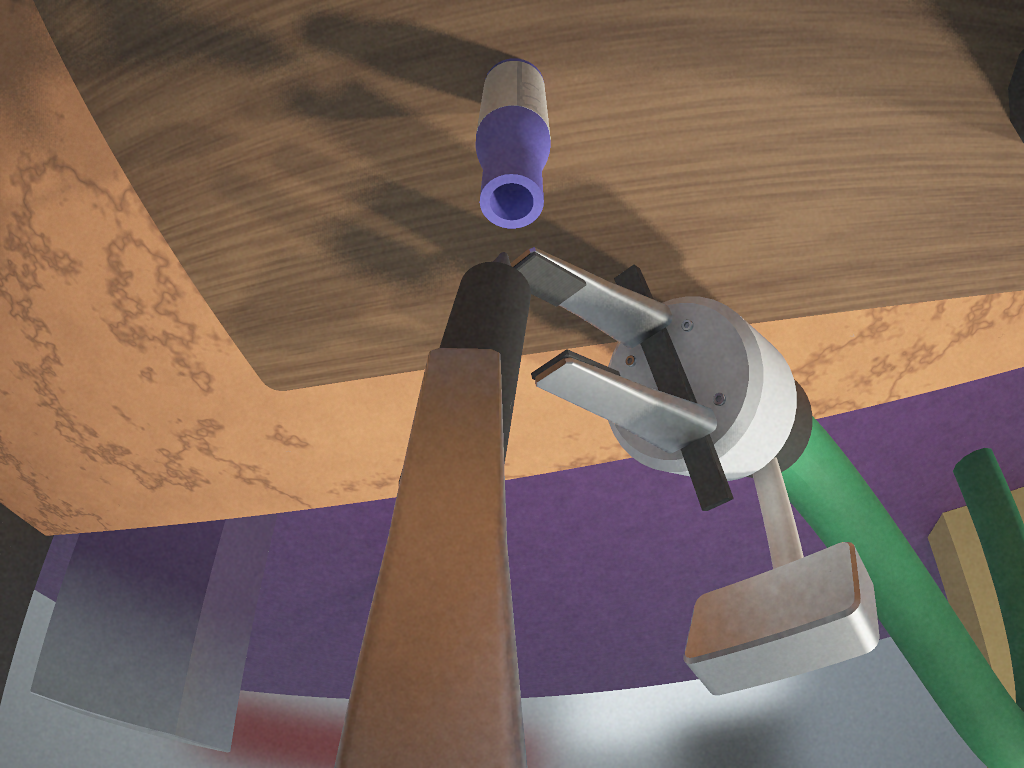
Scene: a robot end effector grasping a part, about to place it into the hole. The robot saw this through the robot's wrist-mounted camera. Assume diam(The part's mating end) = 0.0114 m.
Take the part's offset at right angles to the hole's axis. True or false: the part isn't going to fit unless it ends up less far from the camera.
True
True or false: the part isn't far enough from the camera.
False
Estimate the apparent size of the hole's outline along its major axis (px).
44 px
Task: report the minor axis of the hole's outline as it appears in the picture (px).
37 px
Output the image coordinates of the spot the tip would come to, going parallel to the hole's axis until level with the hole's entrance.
[504, 241]
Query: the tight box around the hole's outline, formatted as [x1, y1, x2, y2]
[489, 183, 533, 220]
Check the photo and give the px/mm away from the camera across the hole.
3.1
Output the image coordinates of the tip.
[503, 255]
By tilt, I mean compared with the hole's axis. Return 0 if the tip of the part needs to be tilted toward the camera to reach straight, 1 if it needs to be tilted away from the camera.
0
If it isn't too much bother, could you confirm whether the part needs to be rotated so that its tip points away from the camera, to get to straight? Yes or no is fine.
No
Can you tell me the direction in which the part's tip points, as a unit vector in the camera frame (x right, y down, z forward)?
[0.11, -0.69, 0.71]
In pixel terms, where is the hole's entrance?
[511, 202]
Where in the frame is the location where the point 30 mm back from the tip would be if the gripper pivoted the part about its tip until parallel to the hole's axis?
[501, 329]
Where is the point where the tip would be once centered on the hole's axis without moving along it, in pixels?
[511, 214]
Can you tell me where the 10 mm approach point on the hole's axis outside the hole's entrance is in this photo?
[511, 221]
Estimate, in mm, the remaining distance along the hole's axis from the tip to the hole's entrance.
7 mm
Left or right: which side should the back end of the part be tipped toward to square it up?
Right
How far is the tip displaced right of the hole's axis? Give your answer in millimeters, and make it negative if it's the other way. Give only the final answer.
-2
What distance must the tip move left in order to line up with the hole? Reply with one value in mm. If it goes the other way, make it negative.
-2
